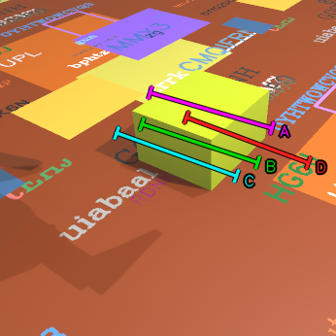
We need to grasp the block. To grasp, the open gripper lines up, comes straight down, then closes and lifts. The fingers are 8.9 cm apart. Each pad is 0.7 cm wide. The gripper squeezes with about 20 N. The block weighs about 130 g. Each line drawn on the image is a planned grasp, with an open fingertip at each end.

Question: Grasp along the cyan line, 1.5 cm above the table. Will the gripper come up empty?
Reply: No.
